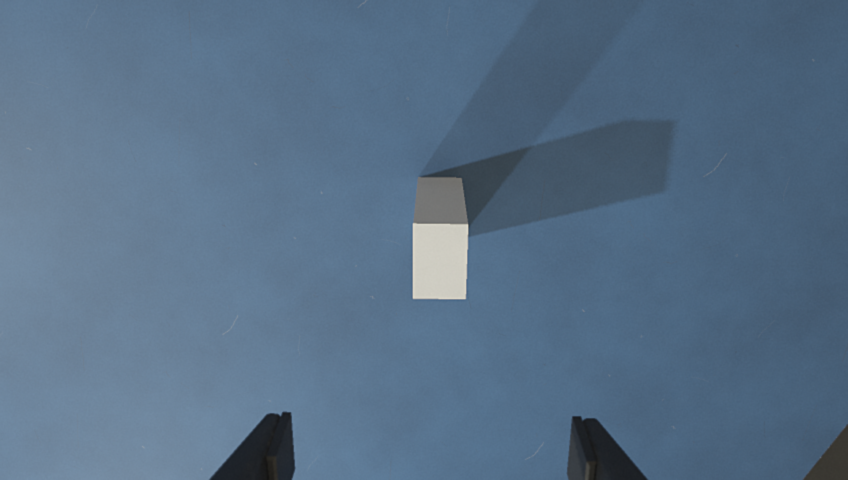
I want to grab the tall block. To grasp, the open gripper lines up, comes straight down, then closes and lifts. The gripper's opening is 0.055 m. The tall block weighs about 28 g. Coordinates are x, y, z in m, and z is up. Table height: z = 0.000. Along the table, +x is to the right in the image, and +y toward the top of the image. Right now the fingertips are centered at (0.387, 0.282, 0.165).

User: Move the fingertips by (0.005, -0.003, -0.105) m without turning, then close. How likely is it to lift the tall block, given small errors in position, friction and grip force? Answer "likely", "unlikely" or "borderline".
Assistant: borderline
